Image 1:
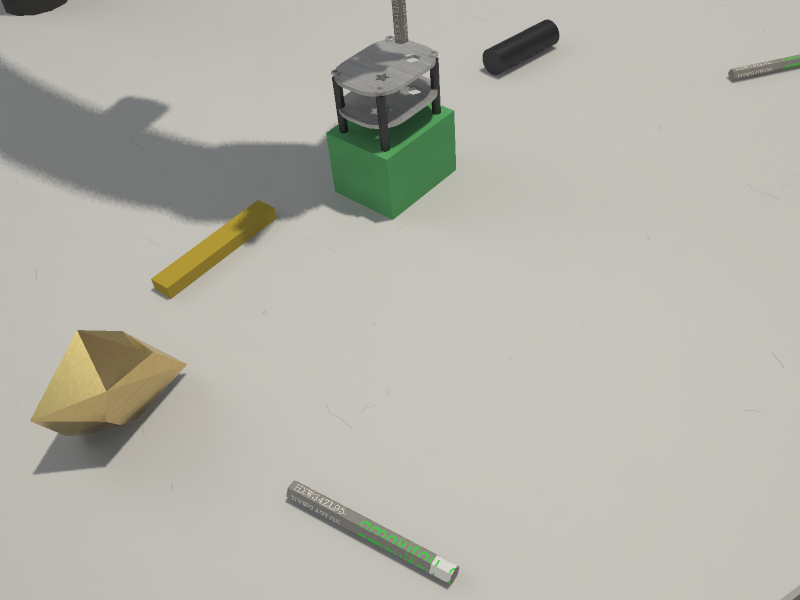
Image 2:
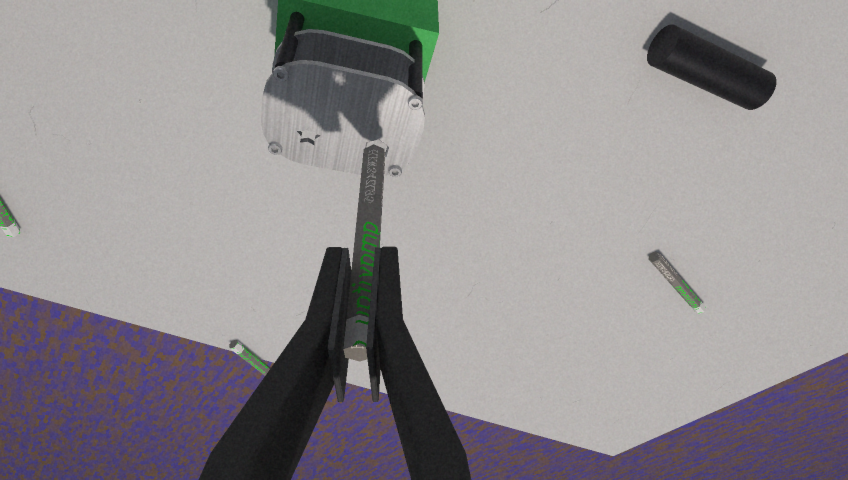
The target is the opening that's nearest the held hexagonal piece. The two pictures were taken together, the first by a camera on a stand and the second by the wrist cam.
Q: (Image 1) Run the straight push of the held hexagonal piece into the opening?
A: Not yet. Roll the held hexagonal piece 15° clockwise, as seen from its back end. Shift the held hexagonal piece 5 mm right and 3 mm closer to the camera. Then guide it straight in.
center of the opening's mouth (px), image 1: [412, 57]
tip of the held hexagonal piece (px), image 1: [401, 40]
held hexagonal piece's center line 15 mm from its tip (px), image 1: [399, 13]
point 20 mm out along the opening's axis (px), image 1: [409, 22]
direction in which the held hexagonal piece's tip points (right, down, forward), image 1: [0.07, 0.71, 0.70]
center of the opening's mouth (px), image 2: [376, 149]
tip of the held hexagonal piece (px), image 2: [374, 153]
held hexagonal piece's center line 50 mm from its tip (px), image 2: [365, 268]
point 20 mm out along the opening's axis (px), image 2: [373, 188]
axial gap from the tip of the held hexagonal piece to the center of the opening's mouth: 9 mm
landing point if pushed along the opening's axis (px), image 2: [375, 136]
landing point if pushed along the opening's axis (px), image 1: [402, 56]
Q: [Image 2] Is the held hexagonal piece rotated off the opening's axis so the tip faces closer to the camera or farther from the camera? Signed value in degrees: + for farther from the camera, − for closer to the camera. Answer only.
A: 0
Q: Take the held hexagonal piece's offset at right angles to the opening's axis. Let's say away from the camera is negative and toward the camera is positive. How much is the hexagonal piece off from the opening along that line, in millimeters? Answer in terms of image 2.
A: +6 mm
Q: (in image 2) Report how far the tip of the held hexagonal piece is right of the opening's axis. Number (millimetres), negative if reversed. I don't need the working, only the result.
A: -1
